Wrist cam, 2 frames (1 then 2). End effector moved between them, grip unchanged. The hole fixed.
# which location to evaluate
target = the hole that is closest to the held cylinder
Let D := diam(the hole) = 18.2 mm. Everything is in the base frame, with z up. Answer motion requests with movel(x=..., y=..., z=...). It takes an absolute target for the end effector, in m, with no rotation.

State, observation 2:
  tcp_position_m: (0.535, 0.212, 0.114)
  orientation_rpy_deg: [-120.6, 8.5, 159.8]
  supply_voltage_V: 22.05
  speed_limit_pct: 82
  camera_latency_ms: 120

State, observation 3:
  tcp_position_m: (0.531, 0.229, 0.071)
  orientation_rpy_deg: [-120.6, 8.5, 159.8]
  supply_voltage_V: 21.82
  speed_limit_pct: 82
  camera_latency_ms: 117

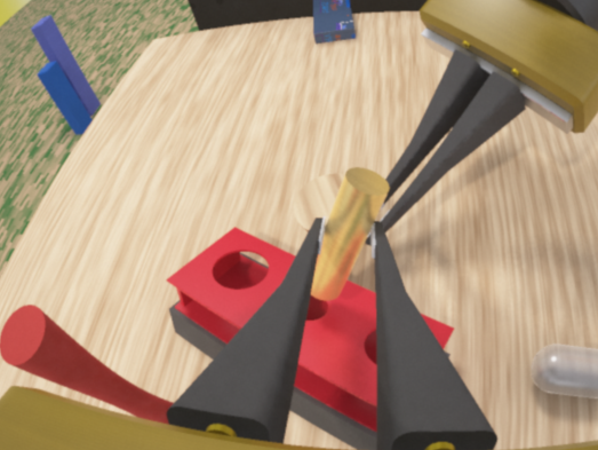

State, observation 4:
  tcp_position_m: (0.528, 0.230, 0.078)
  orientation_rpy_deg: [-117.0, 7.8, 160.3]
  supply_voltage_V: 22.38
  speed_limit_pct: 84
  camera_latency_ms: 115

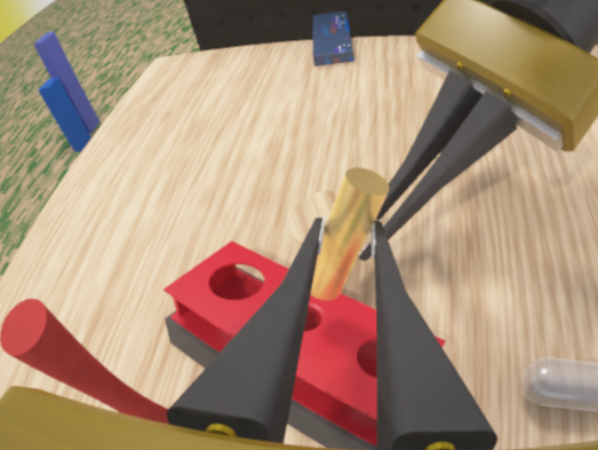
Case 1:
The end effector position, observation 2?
(0.535, 0.212, 0.114)
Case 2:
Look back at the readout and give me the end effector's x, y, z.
(0.528, 0.230, 0.078)
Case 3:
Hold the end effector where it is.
movel(x=0.528, y=0.230, z=0.078)
